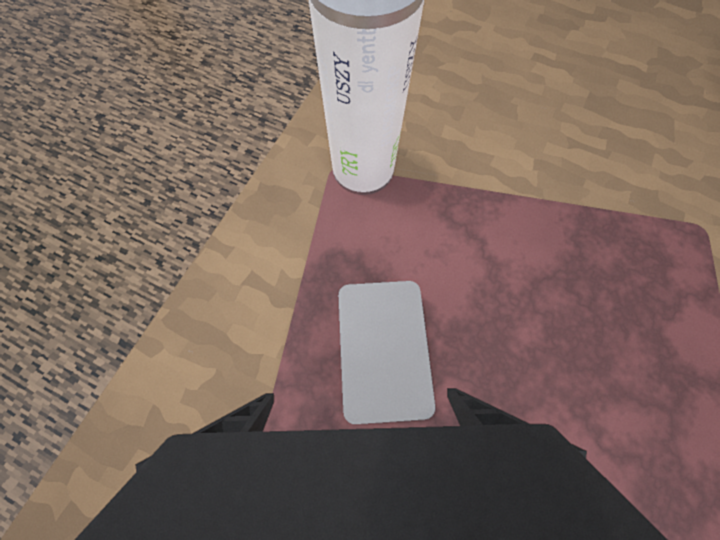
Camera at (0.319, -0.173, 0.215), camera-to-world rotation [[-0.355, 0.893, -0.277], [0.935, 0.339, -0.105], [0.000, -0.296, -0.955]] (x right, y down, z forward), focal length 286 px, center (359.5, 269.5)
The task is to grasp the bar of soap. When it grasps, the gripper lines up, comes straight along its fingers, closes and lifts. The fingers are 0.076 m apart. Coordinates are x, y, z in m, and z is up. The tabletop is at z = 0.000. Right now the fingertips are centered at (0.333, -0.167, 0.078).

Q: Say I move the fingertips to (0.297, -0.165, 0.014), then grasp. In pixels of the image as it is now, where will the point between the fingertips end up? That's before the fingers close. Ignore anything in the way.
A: (382, 331)

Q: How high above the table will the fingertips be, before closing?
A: 0.014 m

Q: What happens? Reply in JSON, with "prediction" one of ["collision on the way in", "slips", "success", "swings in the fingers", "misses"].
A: {"prediction": "success"}

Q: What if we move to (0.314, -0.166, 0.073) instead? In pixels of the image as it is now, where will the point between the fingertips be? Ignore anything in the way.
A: (377, 353)

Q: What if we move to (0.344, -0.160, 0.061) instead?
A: (366, 418)

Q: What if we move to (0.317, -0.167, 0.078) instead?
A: (373, 358)

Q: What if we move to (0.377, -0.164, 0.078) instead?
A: (328, 509)
